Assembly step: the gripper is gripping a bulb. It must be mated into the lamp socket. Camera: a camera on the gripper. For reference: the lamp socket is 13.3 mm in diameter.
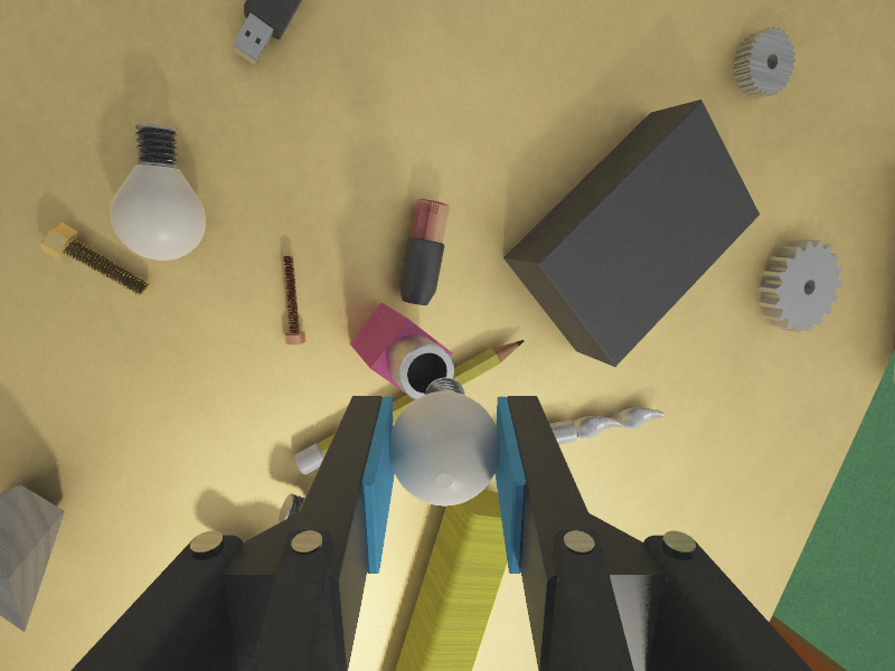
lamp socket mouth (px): [427, 373]
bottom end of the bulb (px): [445, 395]
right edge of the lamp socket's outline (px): [447, 371]
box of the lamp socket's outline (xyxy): [407, 352, 447, 393]
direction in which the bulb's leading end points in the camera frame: [0.00, -0.35, 0.94]
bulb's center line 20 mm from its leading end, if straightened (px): [472, 419]
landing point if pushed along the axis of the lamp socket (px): [427, 379]
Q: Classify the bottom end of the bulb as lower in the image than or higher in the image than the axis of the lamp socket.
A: lower
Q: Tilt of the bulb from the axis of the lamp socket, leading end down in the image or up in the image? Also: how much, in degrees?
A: 8° up
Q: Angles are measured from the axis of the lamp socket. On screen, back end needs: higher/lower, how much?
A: Higher, 8°
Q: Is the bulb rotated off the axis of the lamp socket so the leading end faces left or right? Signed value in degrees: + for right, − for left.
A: 20
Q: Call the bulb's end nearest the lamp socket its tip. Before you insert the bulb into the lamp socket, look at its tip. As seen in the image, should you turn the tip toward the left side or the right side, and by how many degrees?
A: The left side, 20 degrees
